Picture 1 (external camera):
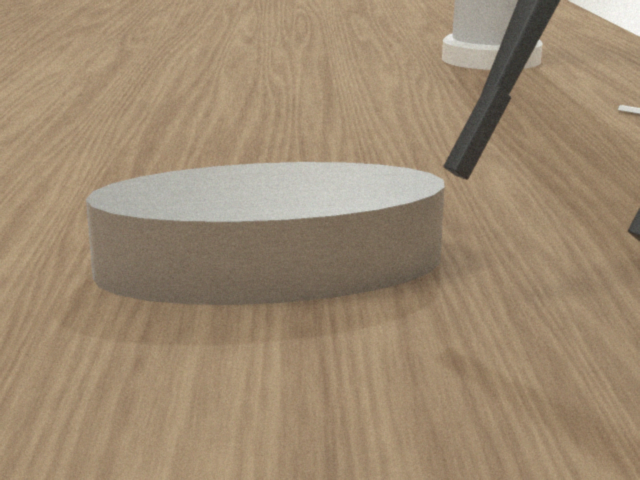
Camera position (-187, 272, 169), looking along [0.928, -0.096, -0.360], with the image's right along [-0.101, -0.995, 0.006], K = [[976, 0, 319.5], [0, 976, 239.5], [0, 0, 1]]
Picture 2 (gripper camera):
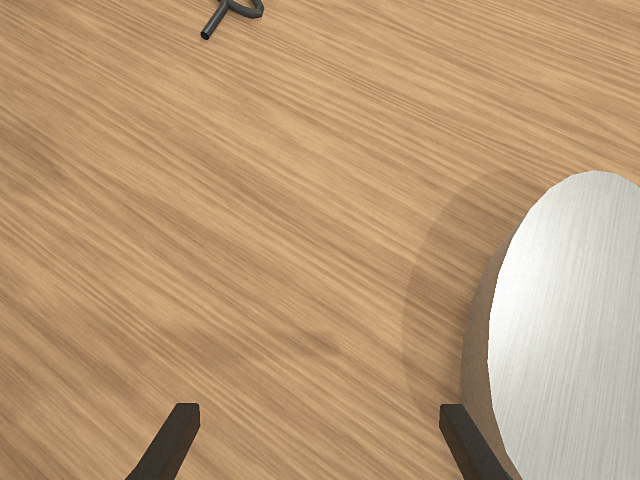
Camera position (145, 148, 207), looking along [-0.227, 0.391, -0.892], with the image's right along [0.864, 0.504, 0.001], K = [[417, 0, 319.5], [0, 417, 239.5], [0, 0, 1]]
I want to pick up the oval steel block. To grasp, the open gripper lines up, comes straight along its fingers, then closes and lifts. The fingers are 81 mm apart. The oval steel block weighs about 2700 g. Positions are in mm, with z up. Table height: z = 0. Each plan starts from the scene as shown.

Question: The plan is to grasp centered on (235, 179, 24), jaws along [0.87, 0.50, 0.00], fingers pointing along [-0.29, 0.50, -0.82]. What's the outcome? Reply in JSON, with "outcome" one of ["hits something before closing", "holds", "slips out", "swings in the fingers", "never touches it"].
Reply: {"outcome": "slips out"}

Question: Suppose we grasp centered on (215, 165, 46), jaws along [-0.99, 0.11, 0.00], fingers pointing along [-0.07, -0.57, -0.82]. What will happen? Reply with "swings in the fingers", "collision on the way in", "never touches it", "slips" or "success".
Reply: never touches it
